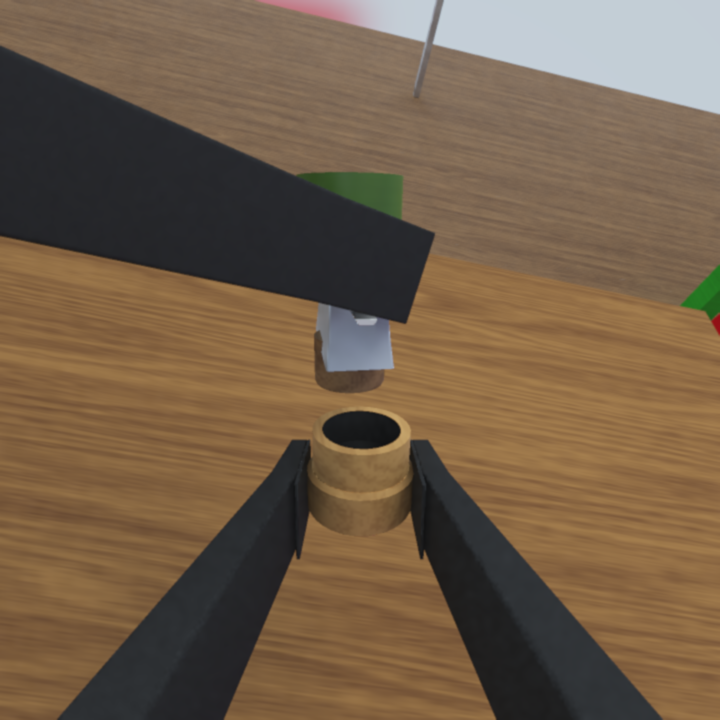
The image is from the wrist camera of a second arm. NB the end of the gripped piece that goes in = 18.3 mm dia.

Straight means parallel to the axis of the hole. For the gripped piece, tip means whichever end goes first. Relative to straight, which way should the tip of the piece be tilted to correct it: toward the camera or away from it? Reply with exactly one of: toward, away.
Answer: away
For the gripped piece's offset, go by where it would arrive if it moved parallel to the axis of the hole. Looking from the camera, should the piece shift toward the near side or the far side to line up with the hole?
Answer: Near side
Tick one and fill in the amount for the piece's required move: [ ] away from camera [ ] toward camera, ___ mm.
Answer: Toward camera, 5 mm
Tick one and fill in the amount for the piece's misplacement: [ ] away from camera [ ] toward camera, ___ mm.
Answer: Away from camera, 5 mm
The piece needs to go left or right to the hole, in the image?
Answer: Right
